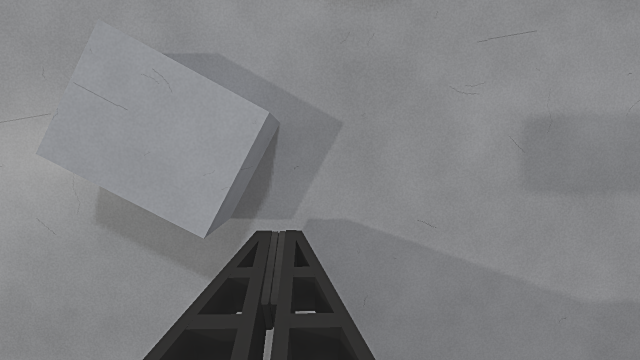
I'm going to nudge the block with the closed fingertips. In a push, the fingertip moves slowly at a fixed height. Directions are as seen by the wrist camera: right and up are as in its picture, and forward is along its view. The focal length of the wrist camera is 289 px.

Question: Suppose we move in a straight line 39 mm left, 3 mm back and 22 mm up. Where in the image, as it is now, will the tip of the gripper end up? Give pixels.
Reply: (159, 180)

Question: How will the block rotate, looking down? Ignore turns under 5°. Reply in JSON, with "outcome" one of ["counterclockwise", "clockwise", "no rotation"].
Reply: {"outcome": "clockwise"}

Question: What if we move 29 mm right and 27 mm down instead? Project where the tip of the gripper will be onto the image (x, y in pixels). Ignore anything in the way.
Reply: (365, 325)
